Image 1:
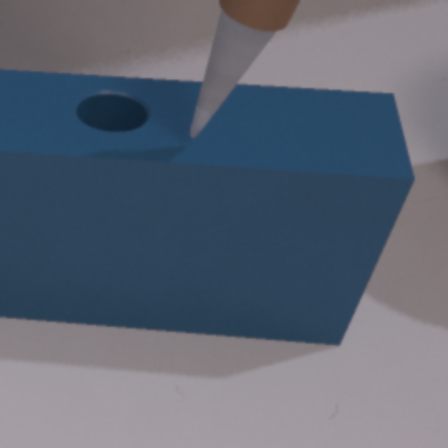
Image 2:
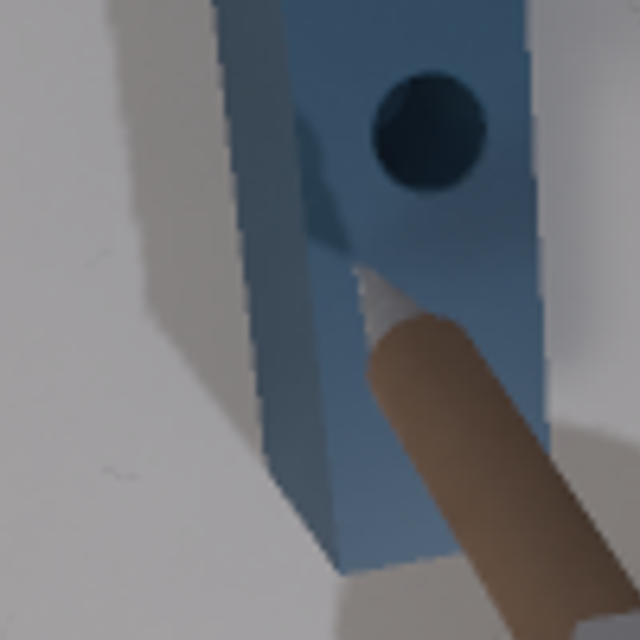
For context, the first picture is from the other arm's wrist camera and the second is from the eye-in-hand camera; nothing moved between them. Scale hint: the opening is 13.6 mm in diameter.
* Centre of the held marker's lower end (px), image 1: (192, 135)
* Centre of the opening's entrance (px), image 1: (112, 110)
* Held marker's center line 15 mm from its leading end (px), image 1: (229, 59)
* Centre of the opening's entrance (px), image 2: (431, 133)
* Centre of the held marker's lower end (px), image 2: (361, 268)
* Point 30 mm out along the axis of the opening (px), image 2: (516, 196)
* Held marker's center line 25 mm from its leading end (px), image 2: (424, 370)
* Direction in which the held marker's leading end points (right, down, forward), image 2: [-0.39, -0.57, 0.73]
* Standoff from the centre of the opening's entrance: 2.2 mm
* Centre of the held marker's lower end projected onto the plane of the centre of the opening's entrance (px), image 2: (356, 263)
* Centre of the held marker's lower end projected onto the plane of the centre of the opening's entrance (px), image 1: (189, 146)
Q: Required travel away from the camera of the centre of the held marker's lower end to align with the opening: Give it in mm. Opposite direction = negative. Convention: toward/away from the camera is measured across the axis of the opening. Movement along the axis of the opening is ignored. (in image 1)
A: 8.1
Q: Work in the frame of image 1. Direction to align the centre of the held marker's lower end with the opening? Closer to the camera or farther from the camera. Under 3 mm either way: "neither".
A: Farther
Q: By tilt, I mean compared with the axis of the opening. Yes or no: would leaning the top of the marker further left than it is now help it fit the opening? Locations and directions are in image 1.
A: yes
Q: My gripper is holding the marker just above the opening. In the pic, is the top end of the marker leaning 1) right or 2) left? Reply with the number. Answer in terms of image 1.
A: 1
